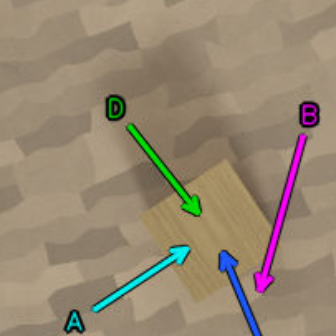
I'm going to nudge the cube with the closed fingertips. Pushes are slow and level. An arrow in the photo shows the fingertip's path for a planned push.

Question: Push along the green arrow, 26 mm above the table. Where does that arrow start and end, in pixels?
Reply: From (130, 126) to (197, 212)

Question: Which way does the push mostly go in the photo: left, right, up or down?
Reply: down

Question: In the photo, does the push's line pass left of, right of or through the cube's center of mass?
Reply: Through it

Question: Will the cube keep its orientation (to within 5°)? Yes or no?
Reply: Yes
